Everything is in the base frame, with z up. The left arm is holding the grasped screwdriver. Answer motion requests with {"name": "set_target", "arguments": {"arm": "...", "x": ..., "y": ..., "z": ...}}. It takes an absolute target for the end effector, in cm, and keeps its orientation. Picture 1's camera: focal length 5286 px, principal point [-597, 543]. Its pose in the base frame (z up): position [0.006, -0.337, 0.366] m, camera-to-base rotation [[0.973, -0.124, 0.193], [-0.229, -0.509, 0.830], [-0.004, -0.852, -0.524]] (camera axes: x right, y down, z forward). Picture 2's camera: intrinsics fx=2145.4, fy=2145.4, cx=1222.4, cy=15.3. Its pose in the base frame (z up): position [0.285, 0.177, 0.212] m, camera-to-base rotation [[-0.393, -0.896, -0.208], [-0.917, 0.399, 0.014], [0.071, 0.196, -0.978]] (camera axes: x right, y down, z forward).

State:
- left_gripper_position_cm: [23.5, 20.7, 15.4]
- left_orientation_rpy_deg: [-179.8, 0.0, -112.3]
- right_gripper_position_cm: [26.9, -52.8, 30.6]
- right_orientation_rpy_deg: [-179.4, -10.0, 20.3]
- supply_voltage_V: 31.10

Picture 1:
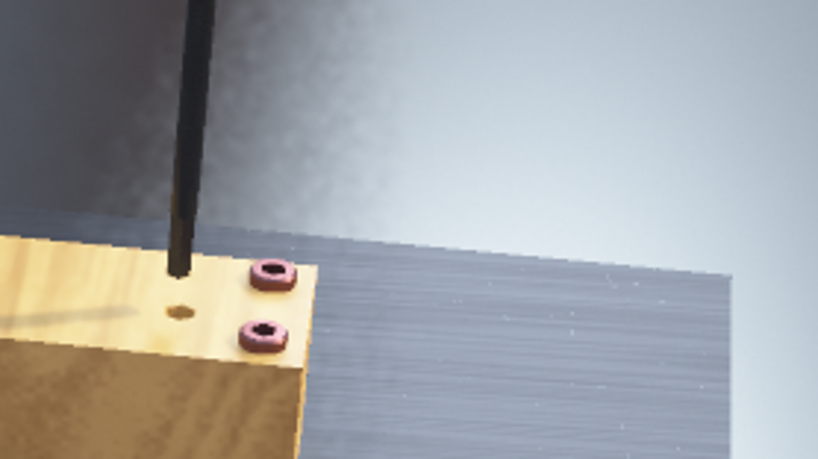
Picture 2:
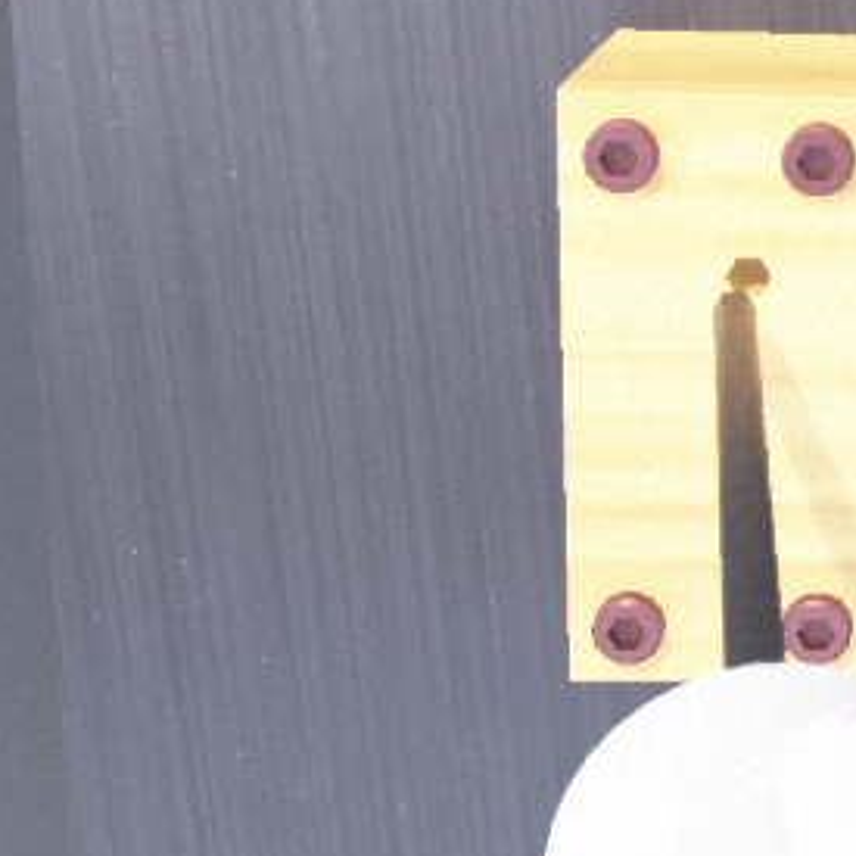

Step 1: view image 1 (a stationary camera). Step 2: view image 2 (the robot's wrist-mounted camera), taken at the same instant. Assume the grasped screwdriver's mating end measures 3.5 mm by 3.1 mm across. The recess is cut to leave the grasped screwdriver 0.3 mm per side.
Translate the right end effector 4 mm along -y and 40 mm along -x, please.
{"name": "set_target", "arguments": {"arm": "right", "x": 22.9, "y": -53.2, "z": 30.6}}
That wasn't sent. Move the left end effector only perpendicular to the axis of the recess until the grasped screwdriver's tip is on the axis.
{"name": "set_target", "arguments": {"arm": "left", "x": 23.5, "y": 20.6, "z": 15.4}}
